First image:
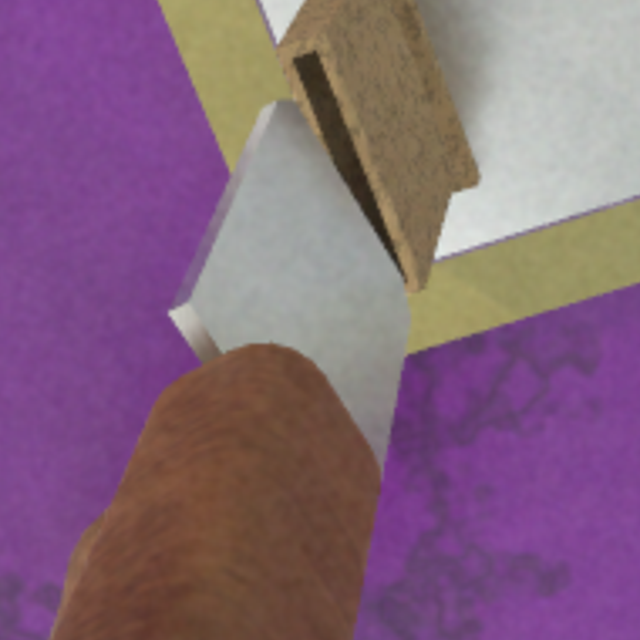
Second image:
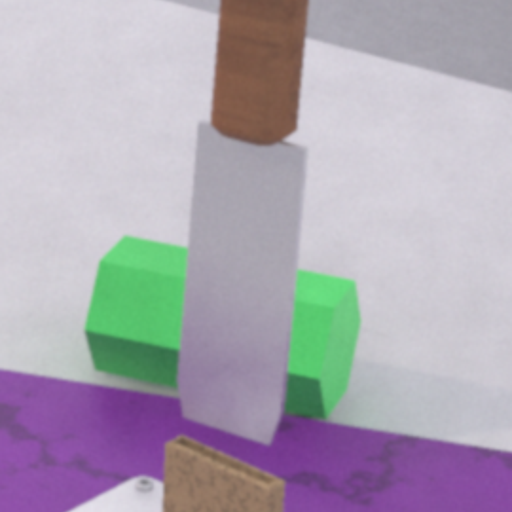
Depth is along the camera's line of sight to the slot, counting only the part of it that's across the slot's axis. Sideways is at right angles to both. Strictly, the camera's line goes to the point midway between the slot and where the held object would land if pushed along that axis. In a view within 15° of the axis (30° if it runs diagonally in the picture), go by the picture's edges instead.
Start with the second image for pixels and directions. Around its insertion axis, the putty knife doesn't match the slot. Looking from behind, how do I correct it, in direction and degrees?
Clockwise by 9.8°
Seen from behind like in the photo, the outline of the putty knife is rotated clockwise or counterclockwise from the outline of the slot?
counterclockwise
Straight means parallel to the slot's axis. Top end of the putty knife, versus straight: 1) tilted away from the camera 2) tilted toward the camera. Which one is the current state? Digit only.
1
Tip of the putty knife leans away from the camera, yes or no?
No
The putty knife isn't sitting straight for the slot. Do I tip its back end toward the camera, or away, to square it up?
Toward
